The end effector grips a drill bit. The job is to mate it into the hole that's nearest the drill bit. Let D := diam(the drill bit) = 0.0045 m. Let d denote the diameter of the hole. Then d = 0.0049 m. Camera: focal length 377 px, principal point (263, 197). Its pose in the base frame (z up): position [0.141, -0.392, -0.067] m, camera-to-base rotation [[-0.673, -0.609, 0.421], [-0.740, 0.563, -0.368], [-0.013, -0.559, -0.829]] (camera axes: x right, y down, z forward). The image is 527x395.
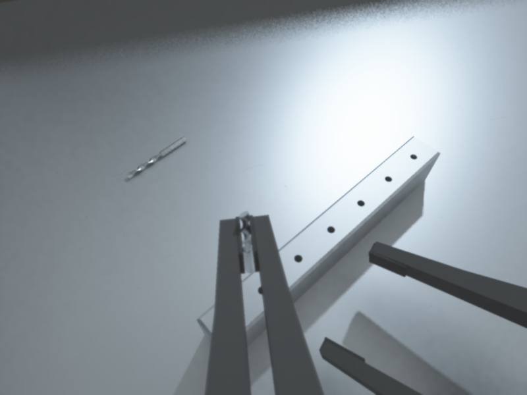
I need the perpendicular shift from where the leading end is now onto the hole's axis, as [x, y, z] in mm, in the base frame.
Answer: [-9.2, -0.4, 0.0]
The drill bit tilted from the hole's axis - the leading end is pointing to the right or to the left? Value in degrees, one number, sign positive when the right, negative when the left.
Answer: 0.0
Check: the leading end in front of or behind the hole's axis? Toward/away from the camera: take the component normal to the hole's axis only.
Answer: behind
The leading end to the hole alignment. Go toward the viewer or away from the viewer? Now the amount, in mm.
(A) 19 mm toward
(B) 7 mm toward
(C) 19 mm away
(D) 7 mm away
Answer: B
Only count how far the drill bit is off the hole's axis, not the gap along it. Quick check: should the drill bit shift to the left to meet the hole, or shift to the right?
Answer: It should shift to the right.
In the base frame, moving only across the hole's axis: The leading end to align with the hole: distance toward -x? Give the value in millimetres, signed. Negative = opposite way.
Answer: 9
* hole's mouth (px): (262, 290)
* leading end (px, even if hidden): (249, 269)
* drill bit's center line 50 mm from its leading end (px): (244, 221)
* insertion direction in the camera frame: [0.01, 0.56, 0.83]
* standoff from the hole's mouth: 13 mm
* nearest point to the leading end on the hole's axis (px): (261, 281)
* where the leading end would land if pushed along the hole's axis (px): (250, 279)
